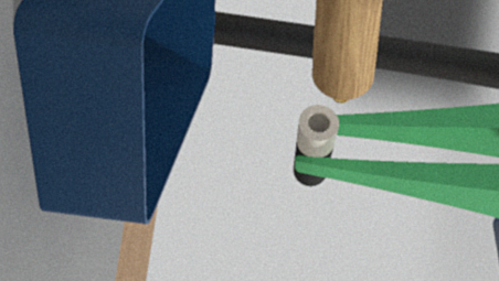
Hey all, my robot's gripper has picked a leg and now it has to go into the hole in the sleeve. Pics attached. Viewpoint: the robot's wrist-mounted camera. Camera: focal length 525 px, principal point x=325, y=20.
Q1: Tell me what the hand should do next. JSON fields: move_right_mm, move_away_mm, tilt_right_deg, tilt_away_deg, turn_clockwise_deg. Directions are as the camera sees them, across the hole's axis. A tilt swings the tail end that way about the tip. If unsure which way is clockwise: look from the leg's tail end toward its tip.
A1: {"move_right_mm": -6.9, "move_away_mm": -4.1, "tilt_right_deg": 4, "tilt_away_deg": 0, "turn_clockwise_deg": 0}
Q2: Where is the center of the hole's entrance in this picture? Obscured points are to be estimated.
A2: x=318, y=122
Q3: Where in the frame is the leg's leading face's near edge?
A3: x=339, y=103
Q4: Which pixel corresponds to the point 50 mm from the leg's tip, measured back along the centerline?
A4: x=347, y=13
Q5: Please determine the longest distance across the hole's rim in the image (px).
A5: 22 px
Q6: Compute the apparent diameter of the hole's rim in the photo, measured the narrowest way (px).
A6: 19 px
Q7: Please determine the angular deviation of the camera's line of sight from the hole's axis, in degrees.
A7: 29.4°
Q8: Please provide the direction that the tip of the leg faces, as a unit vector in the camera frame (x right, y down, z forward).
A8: [-0.02, 0.66, 0.75]
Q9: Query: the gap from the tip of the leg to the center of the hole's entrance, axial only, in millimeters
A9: 17.9 mm
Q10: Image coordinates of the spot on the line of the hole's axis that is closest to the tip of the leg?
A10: x=322, y=100
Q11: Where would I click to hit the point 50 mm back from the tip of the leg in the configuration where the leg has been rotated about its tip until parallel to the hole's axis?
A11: x=359, y=16
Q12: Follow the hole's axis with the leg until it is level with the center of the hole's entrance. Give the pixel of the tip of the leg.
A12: x=336, y=117
